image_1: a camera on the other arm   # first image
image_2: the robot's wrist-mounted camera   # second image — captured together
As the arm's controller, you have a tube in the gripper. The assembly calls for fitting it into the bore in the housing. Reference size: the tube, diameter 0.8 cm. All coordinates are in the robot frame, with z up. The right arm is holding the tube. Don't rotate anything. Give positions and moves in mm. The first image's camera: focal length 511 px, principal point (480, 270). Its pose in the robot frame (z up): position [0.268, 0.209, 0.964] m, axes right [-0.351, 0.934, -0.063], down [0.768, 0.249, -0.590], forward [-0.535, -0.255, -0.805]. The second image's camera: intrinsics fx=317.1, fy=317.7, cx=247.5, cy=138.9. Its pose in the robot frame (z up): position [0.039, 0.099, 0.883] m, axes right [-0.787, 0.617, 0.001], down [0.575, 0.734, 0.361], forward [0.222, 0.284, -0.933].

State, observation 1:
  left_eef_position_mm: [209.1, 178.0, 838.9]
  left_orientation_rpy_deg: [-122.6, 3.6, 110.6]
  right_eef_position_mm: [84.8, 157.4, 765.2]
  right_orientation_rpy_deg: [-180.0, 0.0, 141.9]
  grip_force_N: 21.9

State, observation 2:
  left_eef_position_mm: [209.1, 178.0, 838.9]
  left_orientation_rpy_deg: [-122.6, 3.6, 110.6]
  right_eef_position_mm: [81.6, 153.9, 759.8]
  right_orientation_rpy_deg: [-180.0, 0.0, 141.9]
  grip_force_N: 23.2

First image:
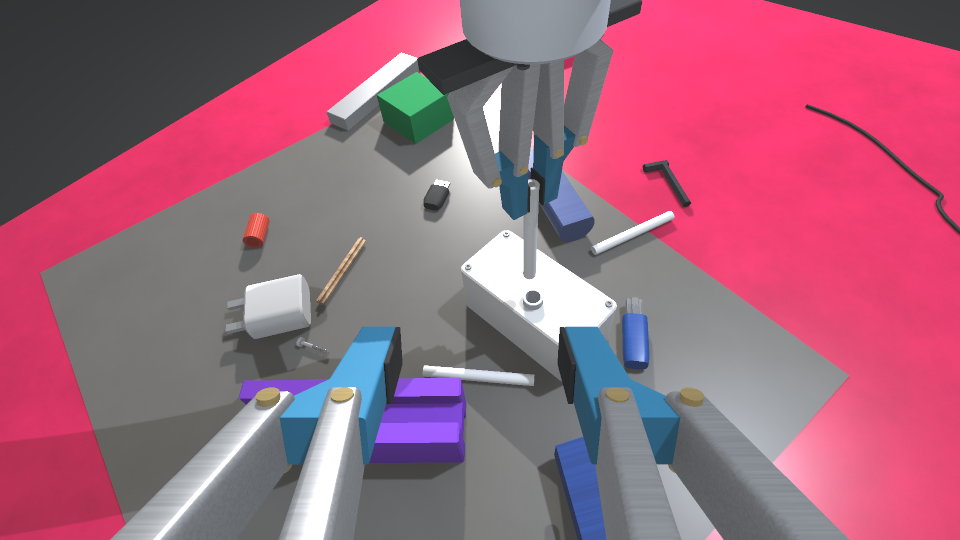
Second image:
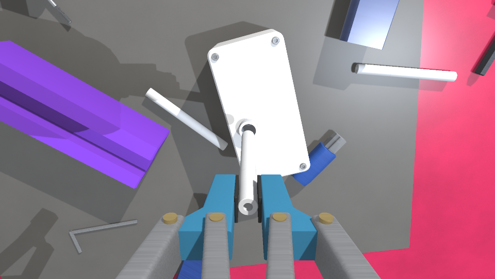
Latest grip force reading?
23.2 N
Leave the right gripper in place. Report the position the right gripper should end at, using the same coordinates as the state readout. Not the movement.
[81.6, 153.9, 759.8]
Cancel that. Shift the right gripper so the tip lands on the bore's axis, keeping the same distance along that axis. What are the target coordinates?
[83.8, 157.5, 759.8]
